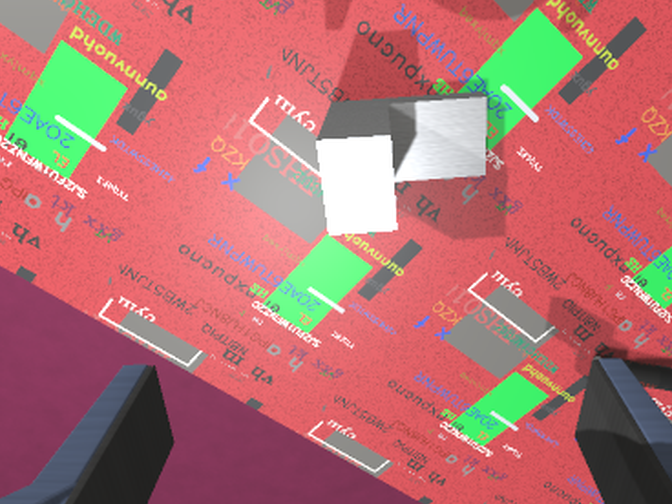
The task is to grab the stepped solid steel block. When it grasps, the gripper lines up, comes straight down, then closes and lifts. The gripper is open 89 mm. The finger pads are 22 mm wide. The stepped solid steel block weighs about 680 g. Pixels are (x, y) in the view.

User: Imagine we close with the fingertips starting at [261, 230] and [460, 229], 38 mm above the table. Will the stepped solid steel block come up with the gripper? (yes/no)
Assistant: no
